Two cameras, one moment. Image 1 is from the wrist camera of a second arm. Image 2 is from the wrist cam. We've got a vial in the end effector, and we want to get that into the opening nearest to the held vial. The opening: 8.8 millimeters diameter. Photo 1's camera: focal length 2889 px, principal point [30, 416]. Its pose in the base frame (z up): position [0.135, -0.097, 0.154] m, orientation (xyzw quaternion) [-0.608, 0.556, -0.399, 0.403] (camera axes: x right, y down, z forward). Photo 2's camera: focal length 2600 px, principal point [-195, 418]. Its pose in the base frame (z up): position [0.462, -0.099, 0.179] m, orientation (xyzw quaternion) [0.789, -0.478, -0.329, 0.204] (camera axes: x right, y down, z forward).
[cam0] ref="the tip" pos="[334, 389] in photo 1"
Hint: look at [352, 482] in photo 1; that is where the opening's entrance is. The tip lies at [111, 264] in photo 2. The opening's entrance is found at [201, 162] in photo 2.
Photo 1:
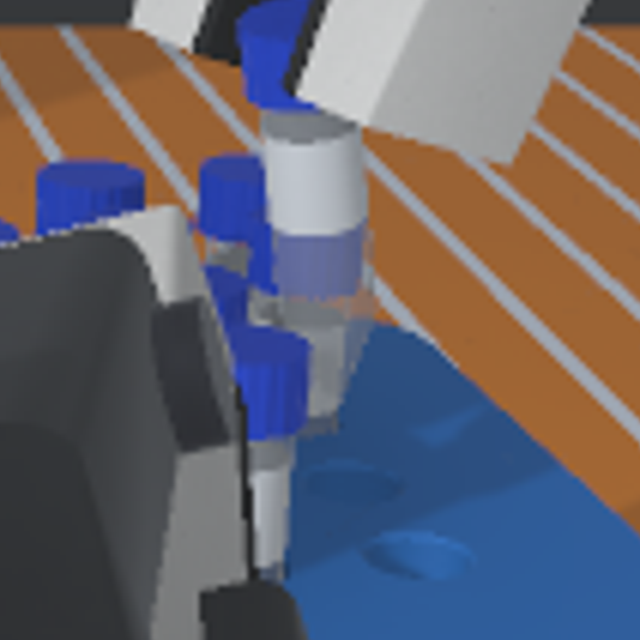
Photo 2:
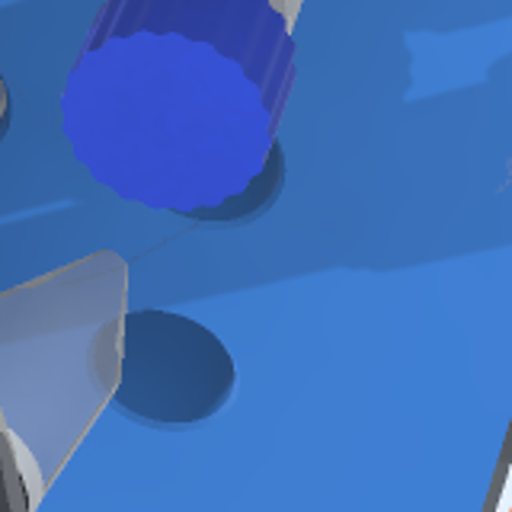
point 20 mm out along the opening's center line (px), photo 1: [370, 266]
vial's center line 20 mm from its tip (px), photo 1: [315, 178]
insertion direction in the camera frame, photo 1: [-0.04, 0.93, 0.36]
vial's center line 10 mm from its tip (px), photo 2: [29, 379]
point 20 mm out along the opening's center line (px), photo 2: [117, 381]
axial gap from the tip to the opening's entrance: 9.4 mm
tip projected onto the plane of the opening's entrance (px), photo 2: [150, 167]
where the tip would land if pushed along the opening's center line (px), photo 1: [326, 489]
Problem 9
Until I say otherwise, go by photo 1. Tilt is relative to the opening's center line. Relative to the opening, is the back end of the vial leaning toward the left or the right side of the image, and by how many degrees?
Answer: Toward the left side, 8 degrees
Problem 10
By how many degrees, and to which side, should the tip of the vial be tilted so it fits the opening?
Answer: 8° to the left
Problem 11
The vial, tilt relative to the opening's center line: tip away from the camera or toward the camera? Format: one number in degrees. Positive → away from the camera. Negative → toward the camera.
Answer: 9
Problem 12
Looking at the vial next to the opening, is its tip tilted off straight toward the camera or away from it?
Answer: Its tip is tilted off away from the camera.
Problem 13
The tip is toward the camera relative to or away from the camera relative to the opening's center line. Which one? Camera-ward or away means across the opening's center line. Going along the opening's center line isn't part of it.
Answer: toward
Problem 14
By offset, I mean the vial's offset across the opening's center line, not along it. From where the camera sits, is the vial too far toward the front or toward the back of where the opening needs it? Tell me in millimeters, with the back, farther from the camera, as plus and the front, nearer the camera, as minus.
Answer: -2.2 mm
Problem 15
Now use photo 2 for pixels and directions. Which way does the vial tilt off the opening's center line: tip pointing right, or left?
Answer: right
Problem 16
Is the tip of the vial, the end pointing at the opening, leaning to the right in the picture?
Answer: Yes
